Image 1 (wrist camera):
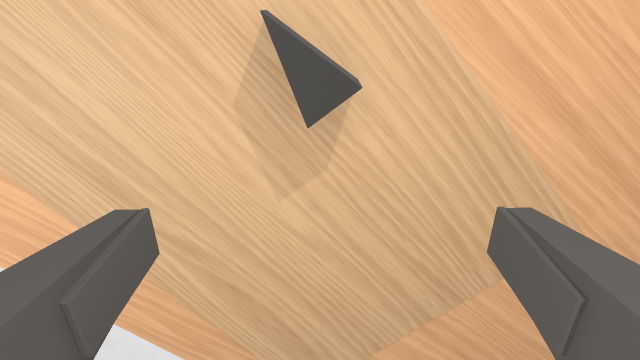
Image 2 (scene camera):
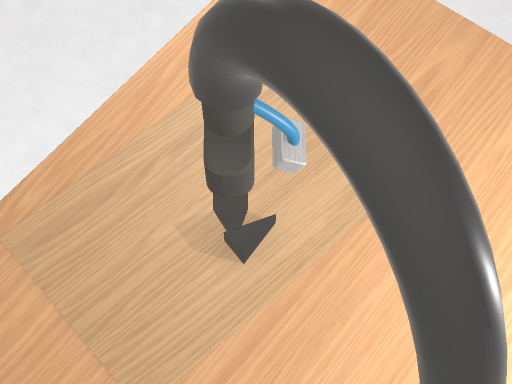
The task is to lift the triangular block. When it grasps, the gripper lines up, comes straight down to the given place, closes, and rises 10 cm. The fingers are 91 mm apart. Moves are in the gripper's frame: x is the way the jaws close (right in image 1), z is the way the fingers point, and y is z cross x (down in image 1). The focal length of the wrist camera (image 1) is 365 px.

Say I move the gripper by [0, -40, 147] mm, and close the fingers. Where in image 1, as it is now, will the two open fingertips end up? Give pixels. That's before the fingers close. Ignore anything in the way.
[244, 35] and [399, 34]

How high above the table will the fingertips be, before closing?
25 mm

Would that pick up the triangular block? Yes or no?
Yes

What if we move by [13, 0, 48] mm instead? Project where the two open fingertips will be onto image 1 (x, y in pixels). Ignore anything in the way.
[239, 162] and [473, 161]

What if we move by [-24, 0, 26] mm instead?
[116, 188] and [387, 187]
